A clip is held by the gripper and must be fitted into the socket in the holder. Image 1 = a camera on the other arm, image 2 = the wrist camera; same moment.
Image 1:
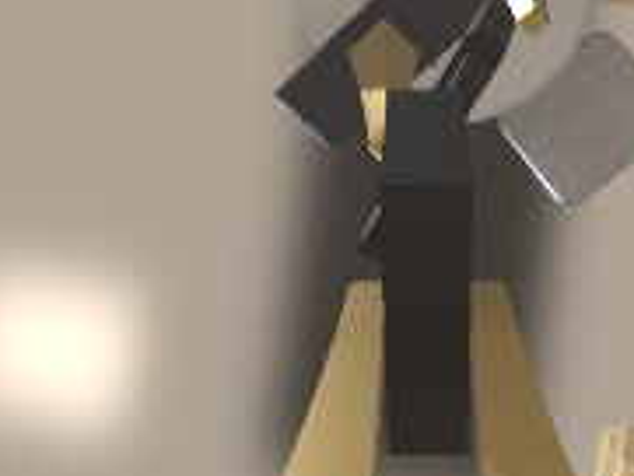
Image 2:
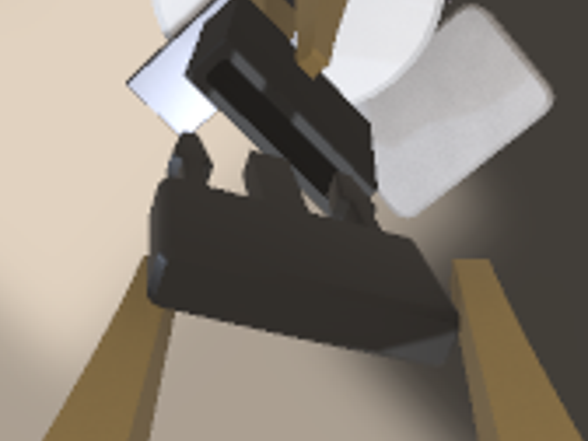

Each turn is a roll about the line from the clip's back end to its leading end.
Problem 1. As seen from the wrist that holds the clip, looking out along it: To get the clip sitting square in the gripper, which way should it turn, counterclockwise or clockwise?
Counterclockwise

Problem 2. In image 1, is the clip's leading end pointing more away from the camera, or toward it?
Toward
